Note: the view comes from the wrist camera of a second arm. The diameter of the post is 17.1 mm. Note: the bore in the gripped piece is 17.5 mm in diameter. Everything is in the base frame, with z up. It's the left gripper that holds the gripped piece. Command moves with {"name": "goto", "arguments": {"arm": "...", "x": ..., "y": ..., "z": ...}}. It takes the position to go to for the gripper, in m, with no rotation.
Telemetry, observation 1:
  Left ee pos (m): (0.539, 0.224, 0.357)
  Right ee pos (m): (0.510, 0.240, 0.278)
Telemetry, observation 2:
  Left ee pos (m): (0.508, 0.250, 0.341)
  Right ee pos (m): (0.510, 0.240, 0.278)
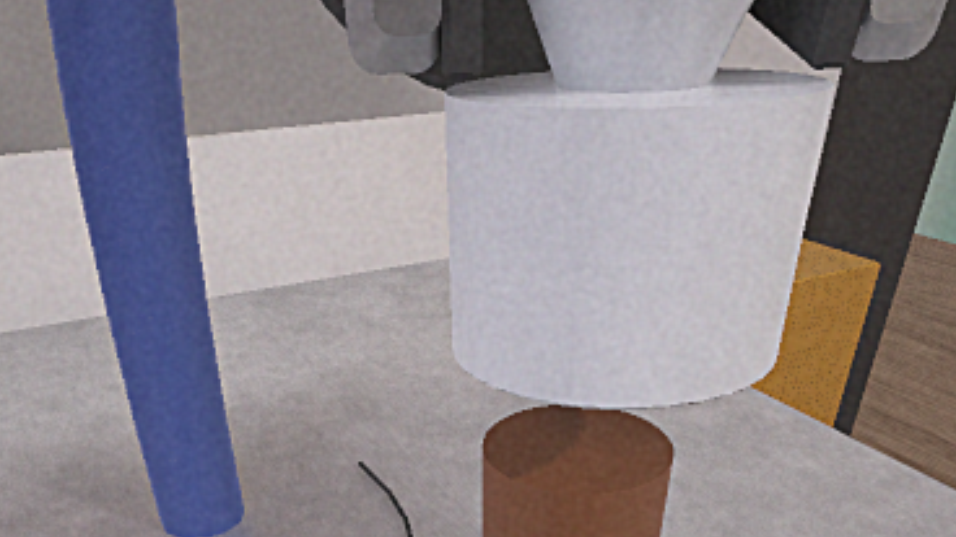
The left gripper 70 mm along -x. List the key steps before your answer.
Now at (0.508, 0.250, 0.341)
Move by (-0.070, 0.000, 0.000)
x: 0.508 - 0.070 = 0.438
y: 0.250 + 0.000 = 0.250
z: 0.341 + 0.000 = 0.341
=> {"name": "goto", "arguments": {"arm": "left", "x": 0.438, "y": 0.250, "z": 0.341}}
